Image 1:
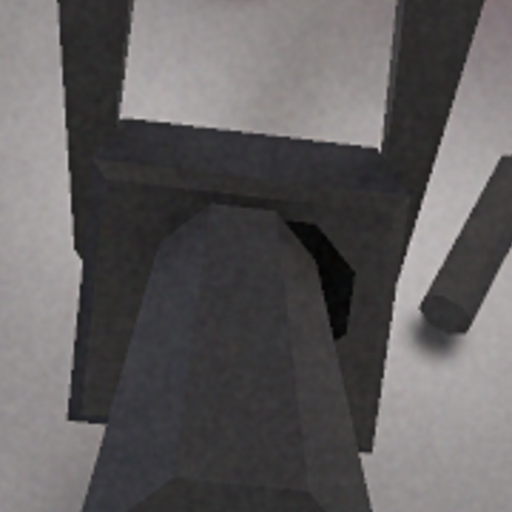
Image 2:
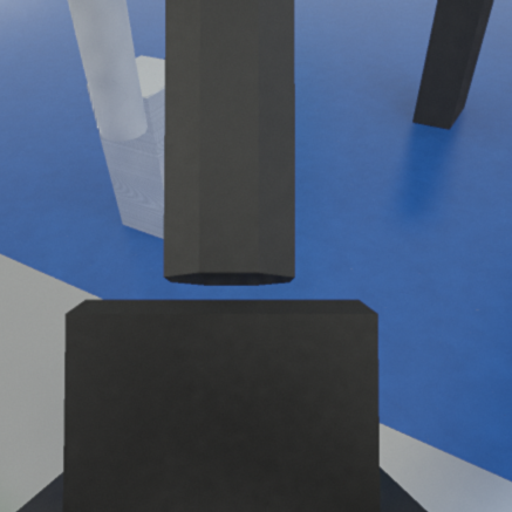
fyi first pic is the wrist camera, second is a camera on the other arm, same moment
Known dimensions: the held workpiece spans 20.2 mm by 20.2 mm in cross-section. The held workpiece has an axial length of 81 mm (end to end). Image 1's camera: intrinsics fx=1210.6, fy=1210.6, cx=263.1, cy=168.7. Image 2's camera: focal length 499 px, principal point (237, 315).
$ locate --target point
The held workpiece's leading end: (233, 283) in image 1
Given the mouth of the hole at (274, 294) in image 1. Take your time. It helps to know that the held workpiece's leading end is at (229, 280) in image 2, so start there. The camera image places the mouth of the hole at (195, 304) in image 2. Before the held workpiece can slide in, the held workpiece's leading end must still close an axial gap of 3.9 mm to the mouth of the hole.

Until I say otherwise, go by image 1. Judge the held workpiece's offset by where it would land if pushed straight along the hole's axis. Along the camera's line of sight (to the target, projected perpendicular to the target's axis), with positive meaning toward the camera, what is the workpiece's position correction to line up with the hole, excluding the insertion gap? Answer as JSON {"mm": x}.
{"mm": -3}
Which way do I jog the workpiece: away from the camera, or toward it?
away
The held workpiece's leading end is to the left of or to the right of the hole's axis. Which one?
left
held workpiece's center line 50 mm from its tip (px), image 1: (228, 436)
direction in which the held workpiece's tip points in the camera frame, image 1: [-0.02, -0.18, 0.98]
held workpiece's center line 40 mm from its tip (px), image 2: (230, 36)
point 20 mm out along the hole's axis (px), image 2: (195, 184)
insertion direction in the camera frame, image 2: [0.00, 1.00, -0.04]
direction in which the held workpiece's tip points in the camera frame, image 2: [0.00, 1.00, -0.03]
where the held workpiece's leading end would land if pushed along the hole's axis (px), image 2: (229, 304)
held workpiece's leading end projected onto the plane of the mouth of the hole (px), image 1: (234, 275)
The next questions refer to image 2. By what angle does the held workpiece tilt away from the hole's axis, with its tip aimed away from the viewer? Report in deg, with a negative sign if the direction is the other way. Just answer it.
0.1
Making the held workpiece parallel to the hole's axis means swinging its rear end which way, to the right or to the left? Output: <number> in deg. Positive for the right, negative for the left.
-0.1
